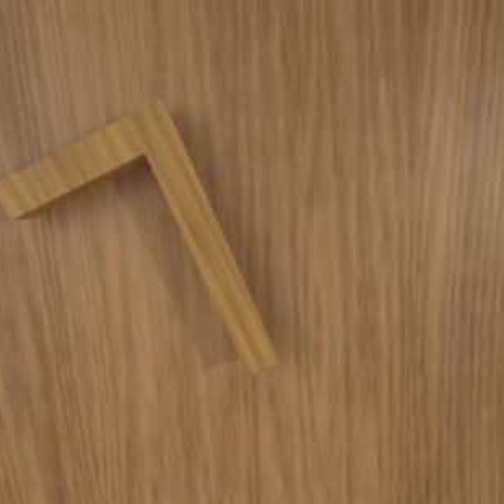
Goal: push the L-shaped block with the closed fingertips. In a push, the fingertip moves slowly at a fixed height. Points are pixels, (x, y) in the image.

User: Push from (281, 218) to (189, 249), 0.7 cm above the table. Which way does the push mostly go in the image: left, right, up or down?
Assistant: left

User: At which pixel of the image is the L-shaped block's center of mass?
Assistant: (164, 219)

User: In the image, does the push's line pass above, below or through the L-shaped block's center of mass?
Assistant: Below it

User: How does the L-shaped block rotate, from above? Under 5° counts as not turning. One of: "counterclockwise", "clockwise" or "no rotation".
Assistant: clockwise
